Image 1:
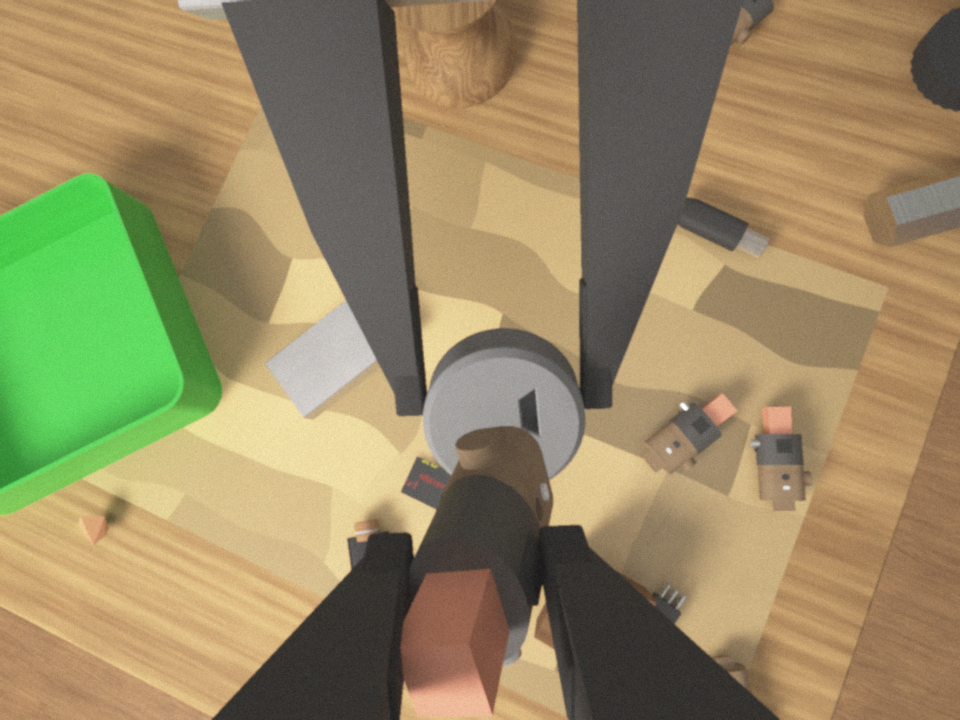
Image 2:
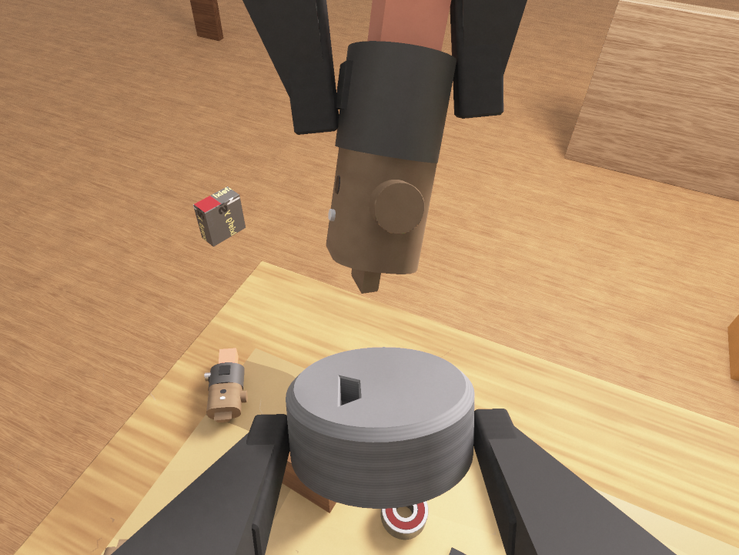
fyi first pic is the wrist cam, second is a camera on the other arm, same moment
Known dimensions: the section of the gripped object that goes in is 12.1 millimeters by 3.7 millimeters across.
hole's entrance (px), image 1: [529, 413]
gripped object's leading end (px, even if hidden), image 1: [514, 462]
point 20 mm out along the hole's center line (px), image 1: [532, 454]
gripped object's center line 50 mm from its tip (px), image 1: [457, 636]
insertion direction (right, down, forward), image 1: [0.03, -0.37, 0.93]
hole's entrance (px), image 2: [349, 389]
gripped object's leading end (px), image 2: [365, 285]
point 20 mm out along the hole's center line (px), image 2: [344, 298]
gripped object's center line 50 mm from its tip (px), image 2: [408, 10]
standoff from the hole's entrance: 23 mm
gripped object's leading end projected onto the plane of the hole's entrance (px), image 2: [368, 388]
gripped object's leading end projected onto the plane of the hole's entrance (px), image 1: [512, 414]
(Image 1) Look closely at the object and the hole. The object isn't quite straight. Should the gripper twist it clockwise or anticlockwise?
clockwise
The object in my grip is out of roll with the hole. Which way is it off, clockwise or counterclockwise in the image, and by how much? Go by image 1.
Counterclockwise, by 8.5°.
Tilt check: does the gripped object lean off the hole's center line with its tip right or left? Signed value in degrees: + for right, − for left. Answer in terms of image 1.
10.7
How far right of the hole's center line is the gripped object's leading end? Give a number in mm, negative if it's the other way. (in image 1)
-4
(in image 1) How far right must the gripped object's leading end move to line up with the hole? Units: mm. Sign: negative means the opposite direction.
4
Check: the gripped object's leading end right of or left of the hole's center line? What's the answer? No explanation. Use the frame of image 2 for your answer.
right
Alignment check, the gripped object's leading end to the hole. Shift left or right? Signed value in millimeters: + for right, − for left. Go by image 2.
-4
